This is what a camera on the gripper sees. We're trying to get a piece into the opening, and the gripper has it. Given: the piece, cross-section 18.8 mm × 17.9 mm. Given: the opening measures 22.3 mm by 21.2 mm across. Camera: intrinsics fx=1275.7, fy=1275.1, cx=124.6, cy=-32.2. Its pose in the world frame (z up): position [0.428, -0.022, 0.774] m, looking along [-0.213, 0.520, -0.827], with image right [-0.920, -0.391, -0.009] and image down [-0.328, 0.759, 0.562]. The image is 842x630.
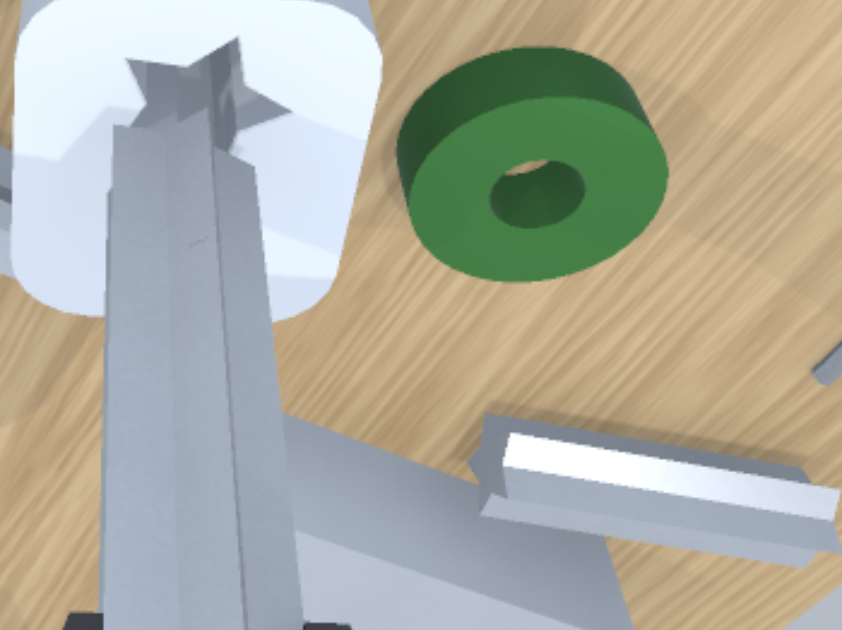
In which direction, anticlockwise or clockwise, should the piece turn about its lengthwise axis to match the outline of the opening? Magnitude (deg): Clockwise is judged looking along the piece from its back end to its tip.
0°

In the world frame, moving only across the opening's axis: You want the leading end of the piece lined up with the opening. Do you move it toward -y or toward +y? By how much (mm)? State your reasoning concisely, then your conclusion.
Move to the right ≈ 3.2 mm, along [-0.89, -0.45, 0.00]
Move further from the camera ≈ -4.8 mm, along [-0.45, 0.89, 0.00]
y: 3.2 × -0.45 + -4.8 × 0.89 = -5.7 mm
Answer: -y, 5.7 mm

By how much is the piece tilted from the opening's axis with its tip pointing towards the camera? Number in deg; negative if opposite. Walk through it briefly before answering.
If it were straight, the piece would be seen about 43° from end-on
It's seen about 44° from end-on
Its back end leans 44 - 43 = 1° further from the camera, so its tip points nearer to the camera
Answer: 1

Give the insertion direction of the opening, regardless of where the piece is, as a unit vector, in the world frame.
[0.00, 0.00, -1.00]

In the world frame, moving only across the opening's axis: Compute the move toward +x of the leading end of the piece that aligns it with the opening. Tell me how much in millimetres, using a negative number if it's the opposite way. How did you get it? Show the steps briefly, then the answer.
Move to the right ≈ 3.2 mm, along [-0.89, -0.45, 0.00]
Move further from the camera ≈ -4.8 mm, along [-0.45, 0.89, 0.00]
x: 3.2 × -0.89 + -4.8 × -0.45 = -0.7 mm
Answer: -0.7

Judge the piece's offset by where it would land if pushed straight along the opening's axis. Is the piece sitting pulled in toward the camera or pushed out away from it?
Pushed out away from the camera, 4.8 mm.

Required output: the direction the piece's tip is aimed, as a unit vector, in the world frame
[0.01, -0.02, -1.00]
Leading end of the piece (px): x=175, y=162
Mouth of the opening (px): x=198, y=108
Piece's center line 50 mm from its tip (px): x=189, y=550
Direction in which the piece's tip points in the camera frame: [0.01, -0.58, 0.81]
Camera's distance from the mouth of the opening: 15.9 cm
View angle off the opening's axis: 40°
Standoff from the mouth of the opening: 4.4 mm
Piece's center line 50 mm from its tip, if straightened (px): x=187, y=541
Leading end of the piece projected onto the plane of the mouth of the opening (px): x=174, y=138
